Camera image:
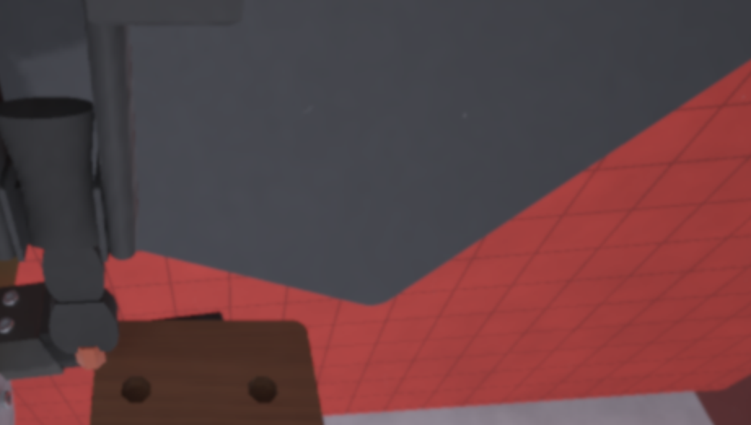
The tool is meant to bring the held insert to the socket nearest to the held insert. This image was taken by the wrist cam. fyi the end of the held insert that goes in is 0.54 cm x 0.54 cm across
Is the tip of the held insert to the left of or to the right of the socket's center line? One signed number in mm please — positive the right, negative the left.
-7.8
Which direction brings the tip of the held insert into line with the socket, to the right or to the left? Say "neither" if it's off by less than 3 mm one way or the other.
Right
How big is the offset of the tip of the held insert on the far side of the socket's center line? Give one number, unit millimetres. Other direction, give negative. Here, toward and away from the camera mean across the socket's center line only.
3.4
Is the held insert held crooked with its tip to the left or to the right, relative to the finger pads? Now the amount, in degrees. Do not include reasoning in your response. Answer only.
0 deg
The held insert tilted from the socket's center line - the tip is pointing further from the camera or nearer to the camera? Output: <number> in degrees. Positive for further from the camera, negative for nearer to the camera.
0
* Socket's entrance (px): [136, 389]
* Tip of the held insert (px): [92, 357]
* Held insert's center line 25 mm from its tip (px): [77, 282]
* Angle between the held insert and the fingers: 2 deg
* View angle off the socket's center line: 26 deg
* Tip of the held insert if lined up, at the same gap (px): [134, 366]
